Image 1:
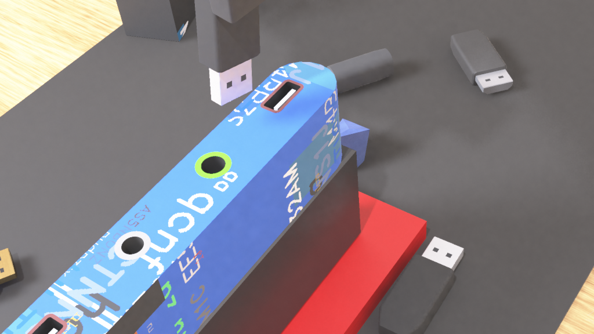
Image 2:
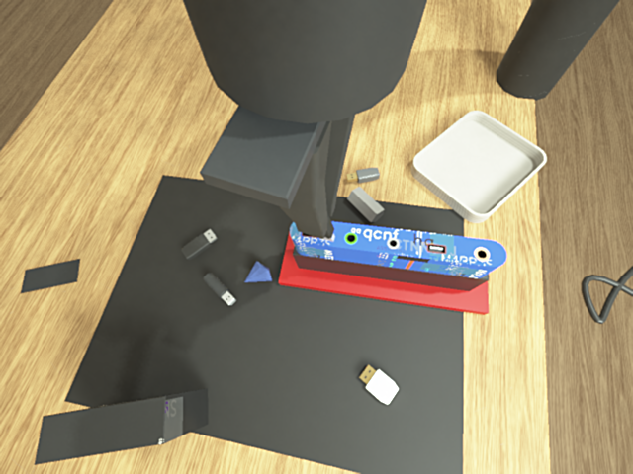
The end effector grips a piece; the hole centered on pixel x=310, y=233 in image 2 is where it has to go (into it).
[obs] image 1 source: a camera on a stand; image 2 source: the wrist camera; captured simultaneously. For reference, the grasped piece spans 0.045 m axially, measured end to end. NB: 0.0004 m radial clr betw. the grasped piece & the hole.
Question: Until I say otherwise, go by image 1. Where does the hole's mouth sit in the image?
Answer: [282, 95]
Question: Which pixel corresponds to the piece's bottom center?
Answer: [232, 95]
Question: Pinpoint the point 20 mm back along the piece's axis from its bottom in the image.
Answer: [228, 32]
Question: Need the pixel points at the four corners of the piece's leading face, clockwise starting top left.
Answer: [210, 100], [242, 84], [252, 90], [221, 106]
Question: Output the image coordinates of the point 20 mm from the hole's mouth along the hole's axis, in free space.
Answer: [275, 42]
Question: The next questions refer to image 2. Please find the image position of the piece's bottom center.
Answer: [327, 237]
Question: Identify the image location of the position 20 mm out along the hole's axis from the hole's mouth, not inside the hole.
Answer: [308, 222]
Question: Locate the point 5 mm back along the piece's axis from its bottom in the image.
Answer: [325, 235]
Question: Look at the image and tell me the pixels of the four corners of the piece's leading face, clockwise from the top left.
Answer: [321, 233], [335, 236], [333, 242], [319, 238]
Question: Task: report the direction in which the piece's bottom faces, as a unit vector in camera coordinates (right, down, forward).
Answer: [0.25, 0.39, 0.89]
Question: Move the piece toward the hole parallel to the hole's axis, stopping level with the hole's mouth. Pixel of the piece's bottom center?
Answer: [327, 242]
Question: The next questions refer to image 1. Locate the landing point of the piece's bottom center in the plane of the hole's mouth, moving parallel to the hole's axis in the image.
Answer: [236, 119]
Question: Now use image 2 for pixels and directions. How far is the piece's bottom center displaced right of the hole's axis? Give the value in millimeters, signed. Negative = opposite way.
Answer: 12.4
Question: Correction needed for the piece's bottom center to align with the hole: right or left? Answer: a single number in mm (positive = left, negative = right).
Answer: 12.4
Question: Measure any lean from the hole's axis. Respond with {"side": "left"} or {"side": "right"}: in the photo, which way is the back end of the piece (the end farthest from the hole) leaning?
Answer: {"side": "left"}
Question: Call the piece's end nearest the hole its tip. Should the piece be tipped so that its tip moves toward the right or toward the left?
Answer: Its tip should move toward the left.
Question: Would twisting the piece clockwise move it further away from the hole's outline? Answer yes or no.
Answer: Yes
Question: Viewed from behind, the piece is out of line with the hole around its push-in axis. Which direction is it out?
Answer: Clockwise
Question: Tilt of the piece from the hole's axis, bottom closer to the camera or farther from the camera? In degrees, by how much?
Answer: Closer, 3 degrees
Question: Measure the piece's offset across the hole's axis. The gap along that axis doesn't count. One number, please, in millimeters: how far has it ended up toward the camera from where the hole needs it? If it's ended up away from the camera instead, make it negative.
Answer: +10.2 mm
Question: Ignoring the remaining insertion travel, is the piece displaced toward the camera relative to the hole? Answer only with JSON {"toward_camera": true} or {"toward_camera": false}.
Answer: {"toward_camera": true}
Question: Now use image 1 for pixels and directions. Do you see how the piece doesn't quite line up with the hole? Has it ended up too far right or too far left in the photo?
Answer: It's ended up too far left.
